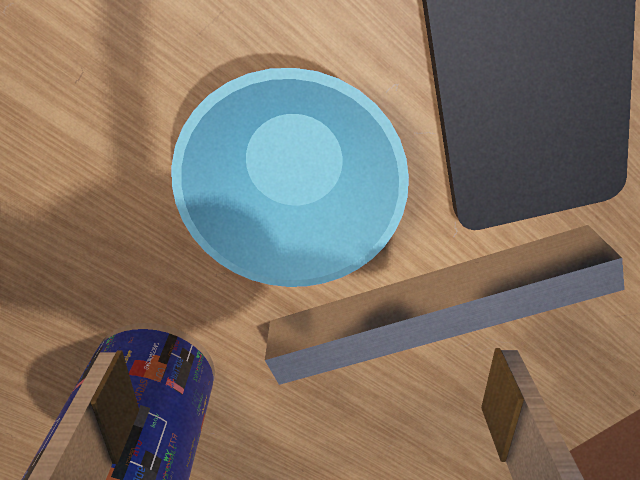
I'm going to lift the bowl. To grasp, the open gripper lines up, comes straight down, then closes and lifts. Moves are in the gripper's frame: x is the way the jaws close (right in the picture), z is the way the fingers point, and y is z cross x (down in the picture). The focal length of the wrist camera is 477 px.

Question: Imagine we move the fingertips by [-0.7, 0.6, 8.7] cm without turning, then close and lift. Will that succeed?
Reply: No.
